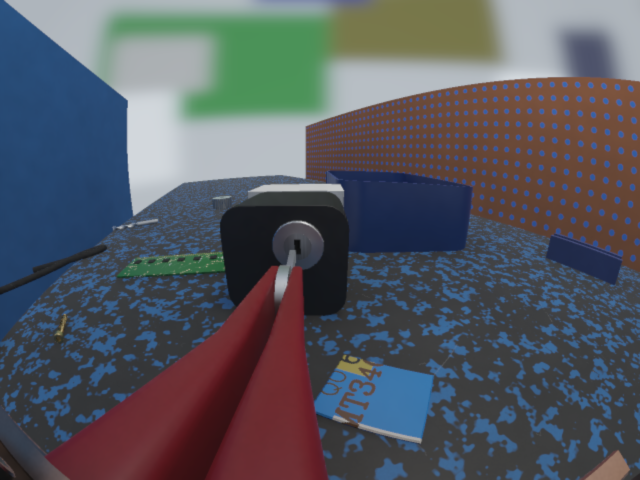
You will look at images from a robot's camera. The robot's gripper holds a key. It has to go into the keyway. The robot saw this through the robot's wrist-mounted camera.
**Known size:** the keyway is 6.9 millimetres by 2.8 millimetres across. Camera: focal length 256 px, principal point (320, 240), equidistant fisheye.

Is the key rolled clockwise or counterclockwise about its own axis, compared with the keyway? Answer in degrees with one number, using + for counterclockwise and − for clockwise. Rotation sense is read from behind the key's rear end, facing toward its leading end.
0

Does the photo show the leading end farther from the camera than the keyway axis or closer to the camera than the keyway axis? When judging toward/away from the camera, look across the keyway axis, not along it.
farther

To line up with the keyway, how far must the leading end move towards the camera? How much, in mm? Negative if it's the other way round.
2.7

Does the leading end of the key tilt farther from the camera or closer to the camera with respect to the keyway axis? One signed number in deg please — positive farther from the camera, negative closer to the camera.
-3

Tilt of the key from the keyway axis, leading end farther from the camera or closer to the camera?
closer
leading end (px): (293, 254)
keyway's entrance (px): (297, 246)
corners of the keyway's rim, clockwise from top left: (294, 239), (300, 239), (300, 254), (294, 254)
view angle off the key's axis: 26 degrees
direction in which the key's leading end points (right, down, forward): [-0.02, -0.38, 0.93]
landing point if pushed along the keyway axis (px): (294, 251)
